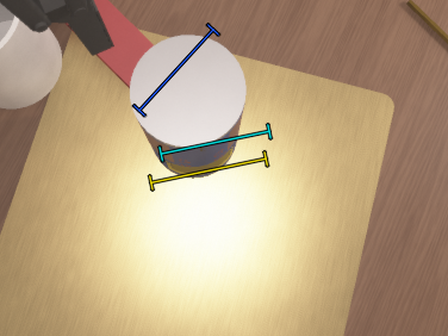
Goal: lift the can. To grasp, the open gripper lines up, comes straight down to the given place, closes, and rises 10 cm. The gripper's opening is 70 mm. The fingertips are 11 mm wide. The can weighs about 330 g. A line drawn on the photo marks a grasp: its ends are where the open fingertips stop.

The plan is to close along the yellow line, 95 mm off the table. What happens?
The fingers miss it, and close on air.
